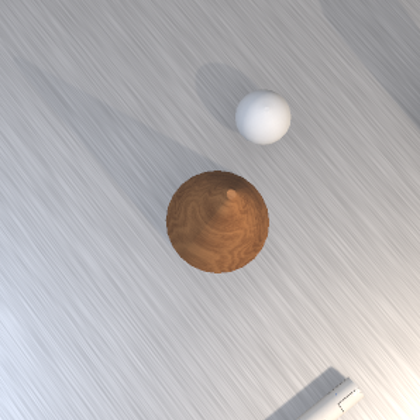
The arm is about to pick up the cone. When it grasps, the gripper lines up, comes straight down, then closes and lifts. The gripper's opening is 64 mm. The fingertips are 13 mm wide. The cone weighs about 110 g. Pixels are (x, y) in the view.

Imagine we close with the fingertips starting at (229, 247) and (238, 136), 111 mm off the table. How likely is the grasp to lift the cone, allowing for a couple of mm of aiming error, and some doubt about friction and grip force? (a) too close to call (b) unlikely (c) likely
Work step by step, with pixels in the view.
Way in: clear.
The fingers overlap it by 7 mm from their tips.
Width at the pads: 9 mm
Once gripped, the pads press on it about 15° from head-on.
Weight: about 110 g
Center of mass: (220, 215), 0 mm horizontally from the middle of where it's gripped
The pads can hold that.
Answer: c
